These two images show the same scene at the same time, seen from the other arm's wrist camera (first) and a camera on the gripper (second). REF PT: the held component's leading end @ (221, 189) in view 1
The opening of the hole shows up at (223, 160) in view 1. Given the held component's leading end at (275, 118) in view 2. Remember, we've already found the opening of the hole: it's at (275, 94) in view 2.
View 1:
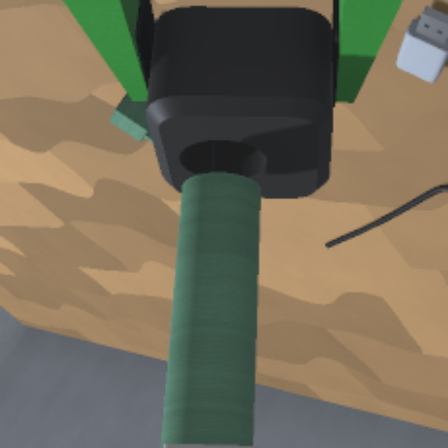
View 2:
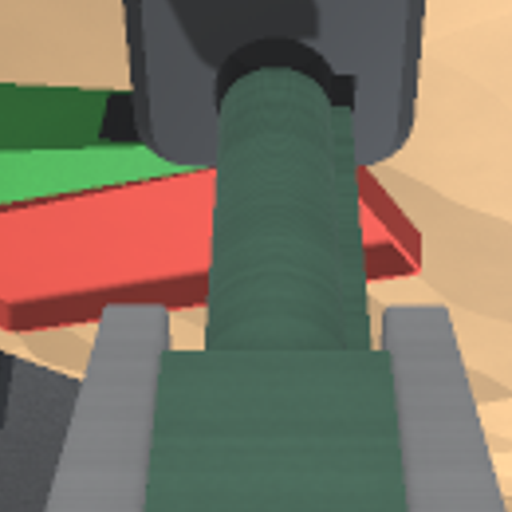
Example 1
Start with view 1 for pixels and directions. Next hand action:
It's lined up and straight, so guide it straight in.

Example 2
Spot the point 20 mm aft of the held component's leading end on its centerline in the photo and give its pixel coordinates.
(215, 306)

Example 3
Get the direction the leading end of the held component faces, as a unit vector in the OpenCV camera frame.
[0.03, -0.83, 0.56]

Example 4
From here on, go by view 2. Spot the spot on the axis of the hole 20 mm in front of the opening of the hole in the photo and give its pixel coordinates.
(275, 189)

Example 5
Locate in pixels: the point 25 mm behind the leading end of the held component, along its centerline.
(275, 249)

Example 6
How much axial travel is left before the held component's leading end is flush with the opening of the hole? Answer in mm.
5.5 mm

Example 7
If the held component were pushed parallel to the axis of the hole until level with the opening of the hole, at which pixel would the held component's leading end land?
(275, 94)

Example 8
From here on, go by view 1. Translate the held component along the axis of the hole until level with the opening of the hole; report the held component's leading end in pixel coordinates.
(223, 160)
